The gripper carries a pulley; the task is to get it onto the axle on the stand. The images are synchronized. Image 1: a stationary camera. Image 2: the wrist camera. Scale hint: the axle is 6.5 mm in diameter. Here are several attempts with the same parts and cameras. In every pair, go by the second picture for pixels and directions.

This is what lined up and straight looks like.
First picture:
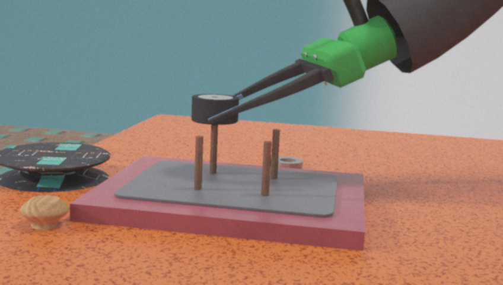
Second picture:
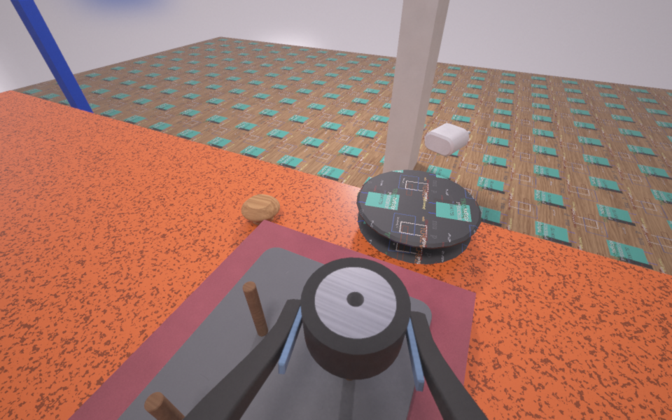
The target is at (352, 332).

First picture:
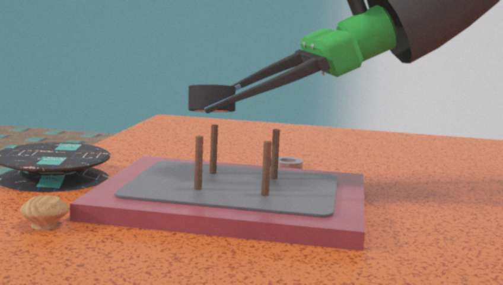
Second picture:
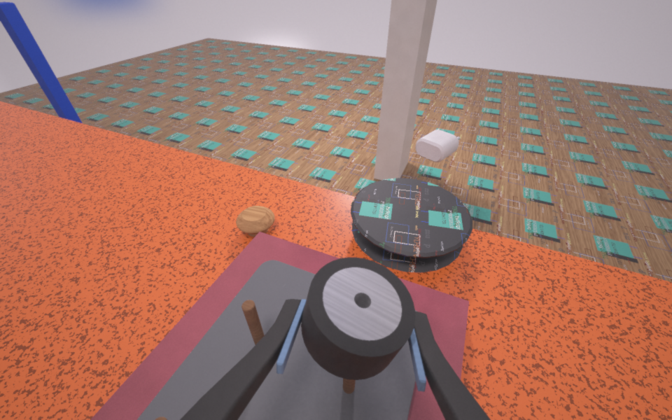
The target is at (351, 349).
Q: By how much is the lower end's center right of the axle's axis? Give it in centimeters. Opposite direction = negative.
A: -0.15

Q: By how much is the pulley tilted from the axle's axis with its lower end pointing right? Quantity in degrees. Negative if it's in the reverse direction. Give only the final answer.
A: -12
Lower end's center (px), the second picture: (349, 327)
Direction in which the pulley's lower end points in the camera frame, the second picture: [-0.20, 0.74, 0.65]
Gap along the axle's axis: 1.28 cm

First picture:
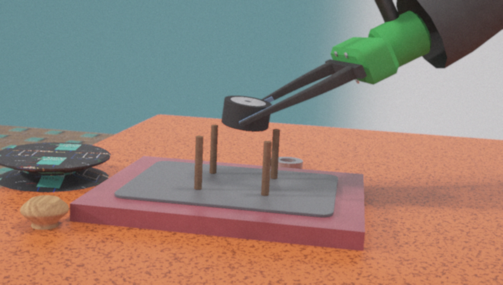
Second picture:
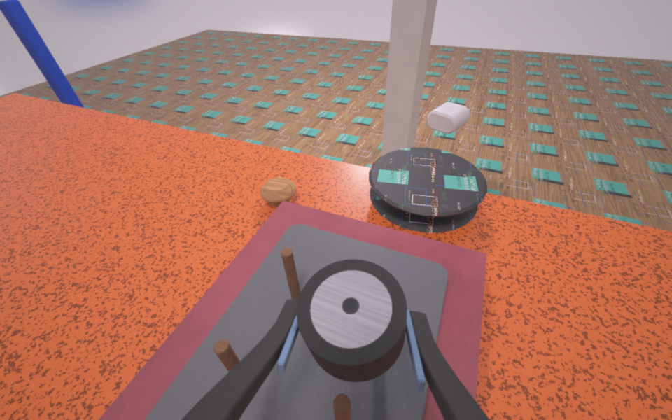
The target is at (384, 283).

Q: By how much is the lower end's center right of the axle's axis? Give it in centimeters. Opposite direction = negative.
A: -1.17

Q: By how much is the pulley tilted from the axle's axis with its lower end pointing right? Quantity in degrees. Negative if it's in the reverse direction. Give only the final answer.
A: 5
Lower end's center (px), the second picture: (355, 328)
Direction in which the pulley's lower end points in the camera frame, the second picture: [0.13, 0.68, 0.72]
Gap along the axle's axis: 0.26 cm

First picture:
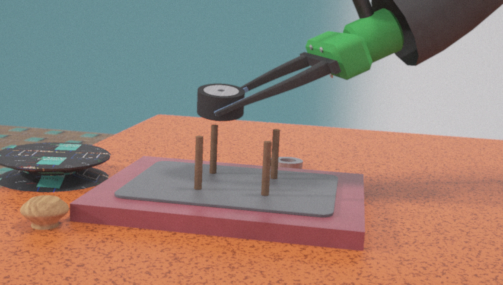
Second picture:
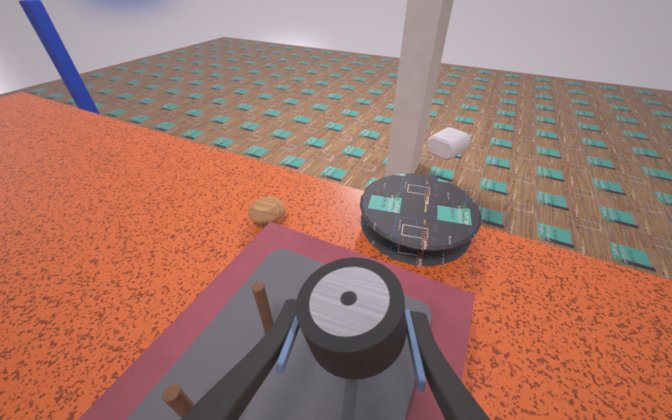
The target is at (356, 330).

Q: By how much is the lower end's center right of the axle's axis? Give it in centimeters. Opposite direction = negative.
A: -0.01

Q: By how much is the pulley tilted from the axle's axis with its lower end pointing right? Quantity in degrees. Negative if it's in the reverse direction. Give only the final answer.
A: 10
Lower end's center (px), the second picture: (356, 328)
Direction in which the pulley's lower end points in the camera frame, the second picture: [0.18, 0.78, 0.61]
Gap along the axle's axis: 1.04 cm

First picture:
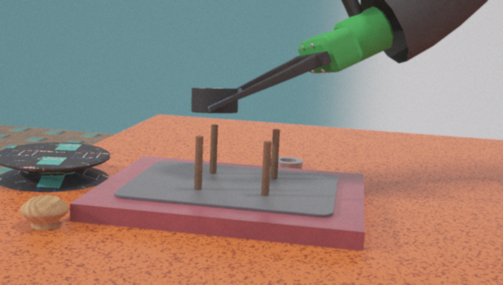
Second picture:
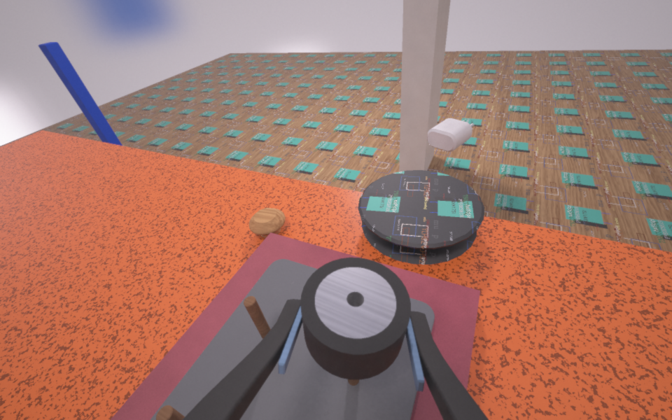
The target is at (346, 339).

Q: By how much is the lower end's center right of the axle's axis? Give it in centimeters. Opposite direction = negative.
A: 0.39

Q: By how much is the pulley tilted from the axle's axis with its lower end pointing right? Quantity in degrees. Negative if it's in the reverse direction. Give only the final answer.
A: -6
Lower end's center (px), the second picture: (353, 328)
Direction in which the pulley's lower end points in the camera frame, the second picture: [0.00, 0.77, 0.64]
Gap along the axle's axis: 1.07 cm
